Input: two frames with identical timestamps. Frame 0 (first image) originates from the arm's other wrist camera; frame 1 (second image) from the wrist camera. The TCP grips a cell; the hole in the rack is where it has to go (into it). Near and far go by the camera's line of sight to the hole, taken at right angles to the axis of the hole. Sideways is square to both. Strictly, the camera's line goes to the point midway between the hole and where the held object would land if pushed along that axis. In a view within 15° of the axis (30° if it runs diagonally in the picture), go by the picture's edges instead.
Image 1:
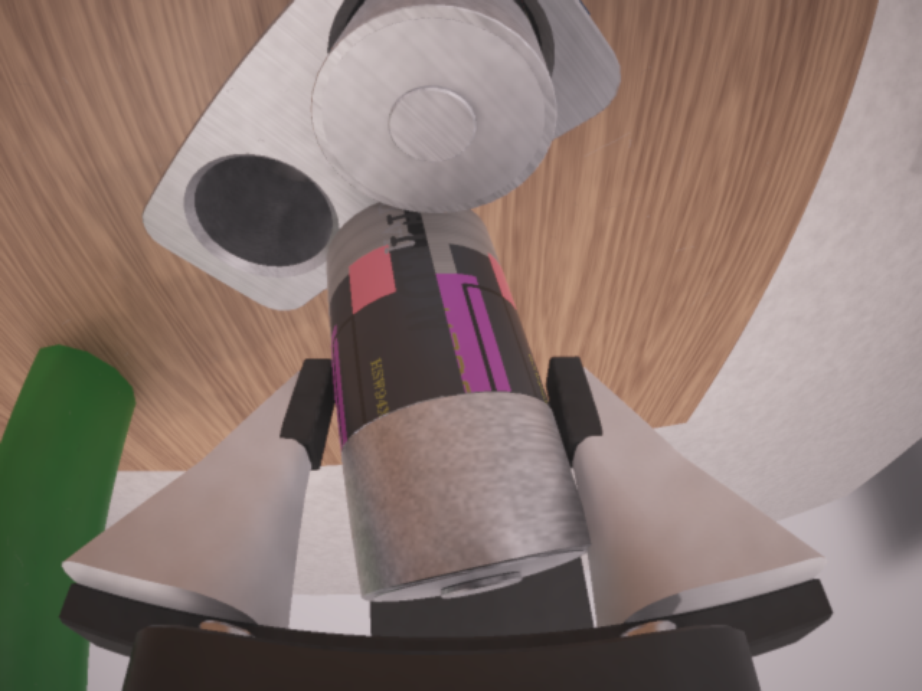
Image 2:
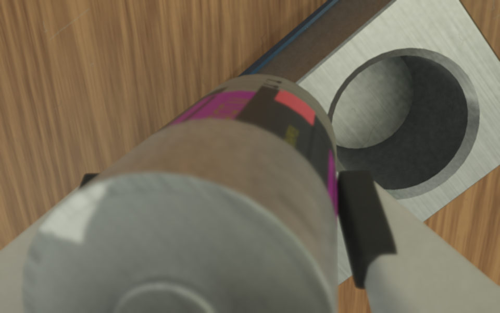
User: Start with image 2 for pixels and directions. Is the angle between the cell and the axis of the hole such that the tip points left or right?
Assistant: Right
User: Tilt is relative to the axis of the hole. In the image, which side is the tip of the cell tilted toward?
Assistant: Right
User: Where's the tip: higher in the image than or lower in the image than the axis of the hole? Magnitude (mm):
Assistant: Lower, 0.8 mm
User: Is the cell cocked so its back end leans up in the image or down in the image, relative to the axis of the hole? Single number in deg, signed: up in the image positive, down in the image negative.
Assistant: 0
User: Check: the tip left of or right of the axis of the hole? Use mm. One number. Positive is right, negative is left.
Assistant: -36.6
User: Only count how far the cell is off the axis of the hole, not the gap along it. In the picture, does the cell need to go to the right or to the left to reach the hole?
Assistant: It needs to go to the right.
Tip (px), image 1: (409, 258)
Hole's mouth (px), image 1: (258, 222)
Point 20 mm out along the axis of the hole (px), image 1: (232, 287)
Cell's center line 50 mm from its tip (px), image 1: (463, 508)
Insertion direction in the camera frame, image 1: [0.01, -0.83, 0.56]
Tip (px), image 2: (259, 149)
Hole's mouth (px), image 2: (402, 127)
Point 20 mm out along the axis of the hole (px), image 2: (437, 152)
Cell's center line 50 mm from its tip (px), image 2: (199, 270)
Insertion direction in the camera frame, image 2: [-0.06, -0.32, 0.95]
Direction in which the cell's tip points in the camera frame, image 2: [0.17, -0.31, 0.93]
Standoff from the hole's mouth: 13.3 mm
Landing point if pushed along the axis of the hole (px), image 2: (255, 133)
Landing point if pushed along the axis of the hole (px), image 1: (414, 215)
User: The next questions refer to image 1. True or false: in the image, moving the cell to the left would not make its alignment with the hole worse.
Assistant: True
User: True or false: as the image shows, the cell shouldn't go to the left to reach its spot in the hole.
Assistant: False
